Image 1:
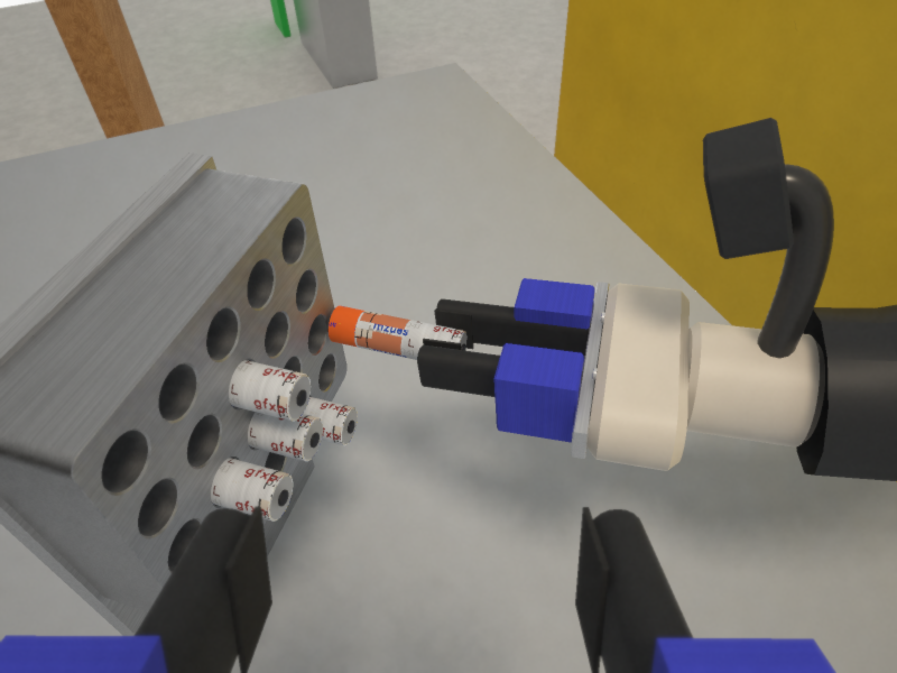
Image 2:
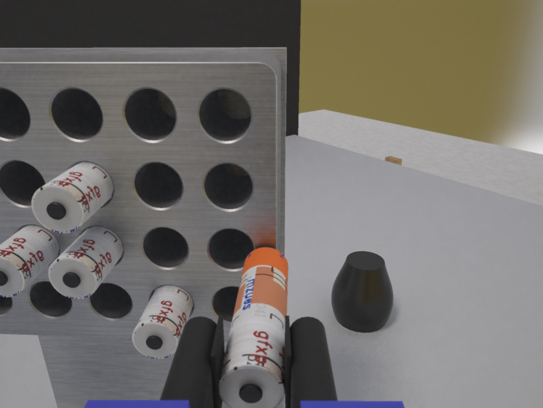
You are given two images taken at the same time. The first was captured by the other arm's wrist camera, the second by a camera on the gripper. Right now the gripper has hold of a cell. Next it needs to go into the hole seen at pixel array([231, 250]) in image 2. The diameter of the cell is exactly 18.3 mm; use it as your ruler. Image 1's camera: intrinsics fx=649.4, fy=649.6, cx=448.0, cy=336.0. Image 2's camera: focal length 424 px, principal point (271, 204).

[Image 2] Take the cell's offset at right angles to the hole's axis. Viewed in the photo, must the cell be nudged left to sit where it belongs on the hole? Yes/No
Yes
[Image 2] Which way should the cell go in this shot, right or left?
It should go left.
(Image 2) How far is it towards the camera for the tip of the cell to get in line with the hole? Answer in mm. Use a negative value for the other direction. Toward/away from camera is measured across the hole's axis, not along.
+3
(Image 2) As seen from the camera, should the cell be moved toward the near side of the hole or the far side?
near
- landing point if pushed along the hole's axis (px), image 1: (333, 323)
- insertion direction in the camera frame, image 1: [-0.95, -0.20, 0.23]
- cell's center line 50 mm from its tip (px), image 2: (255, 352)
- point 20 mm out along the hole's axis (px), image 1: (357, 343)
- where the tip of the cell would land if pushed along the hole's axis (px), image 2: (266, 264)
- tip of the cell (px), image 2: (266, 266)
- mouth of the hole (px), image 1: (318, 334)
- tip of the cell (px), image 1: (335, 323)
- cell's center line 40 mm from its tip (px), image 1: (412, 339)
